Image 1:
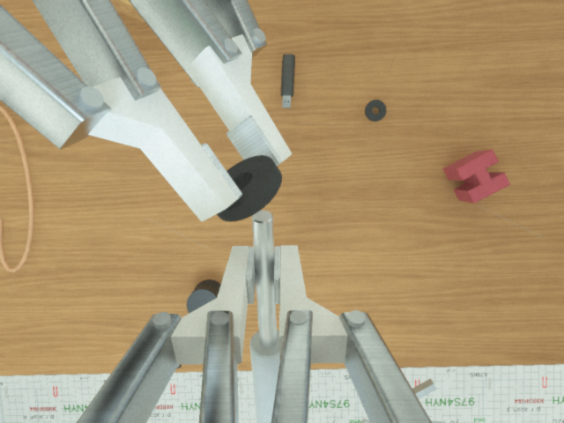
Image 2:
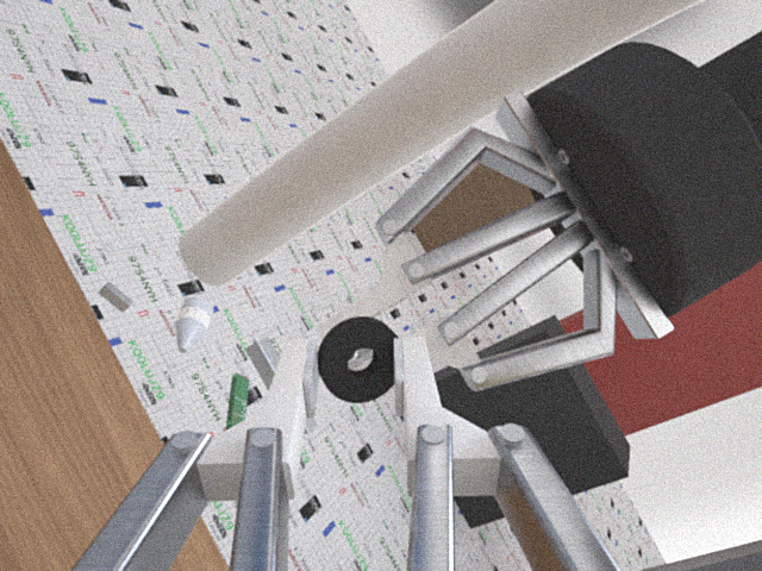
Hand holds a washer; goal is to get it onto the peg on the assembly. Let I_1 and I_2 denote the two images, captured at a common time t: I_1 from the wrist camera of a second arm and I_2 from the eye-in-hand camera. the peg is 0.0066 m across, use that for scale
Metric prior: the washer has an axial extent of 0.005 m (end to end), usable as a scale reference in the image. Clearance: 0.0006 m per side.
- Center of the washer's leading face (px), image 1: (249, 193)
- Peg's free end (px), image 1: (262, 215)
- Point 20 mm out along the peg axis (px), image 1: (259, 155)
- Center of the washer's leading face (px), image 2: (358, 356)
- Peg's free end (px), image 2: (345, 350)
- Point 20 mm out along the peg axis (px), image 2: (339, 351)
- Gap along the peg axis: 9.5 mm
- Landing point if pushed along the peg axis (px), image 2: (359, 355)
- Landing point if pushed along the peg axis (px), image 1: (251, 221)
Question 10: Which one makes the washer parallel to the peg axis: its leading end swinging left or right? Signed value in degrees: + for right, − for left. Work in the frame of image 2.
+19
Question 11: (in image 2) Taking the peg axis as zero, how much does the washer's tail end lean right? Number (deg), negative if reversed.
+19
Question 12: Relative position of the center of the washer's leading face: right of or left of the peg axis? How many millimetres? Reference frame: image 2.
Right, 3.9 mm
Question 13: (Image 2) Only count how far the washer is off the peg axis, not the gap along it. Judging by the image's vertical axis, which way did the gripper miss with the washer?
Down
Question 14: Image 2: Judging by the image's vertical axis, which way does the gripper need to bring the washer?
Up
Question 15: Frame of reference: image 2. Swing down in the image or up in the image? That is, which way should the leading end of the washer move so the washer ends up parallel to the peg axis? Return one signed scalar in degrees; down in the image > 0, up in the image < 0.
+21
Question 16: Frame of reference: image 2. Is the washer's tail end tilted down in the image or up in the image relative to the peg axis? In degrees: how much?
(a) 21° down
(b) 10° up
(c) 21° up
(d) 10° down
a
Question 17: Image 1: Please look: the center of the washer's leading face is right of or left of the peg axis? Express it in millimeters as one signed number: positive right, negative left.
-3.4
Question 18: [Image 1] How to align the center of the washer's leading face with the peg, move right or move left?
Right
